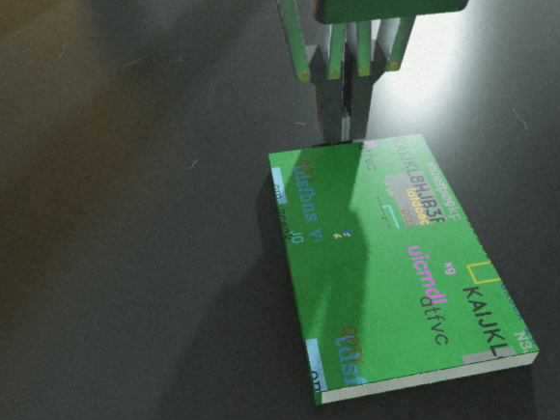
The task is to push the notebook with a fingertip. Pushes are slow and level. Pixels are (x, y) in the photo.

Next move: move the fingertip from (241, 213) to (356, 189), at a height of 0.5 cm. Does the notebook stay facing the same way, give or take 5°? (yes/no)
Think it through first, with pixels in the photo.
In the photo, it goes mostly right.
The center of mass is at (378, 242).
The push's line passes above the center of mass.
Pushing right, above the center of mass, turns it clockwise.
Answer: no
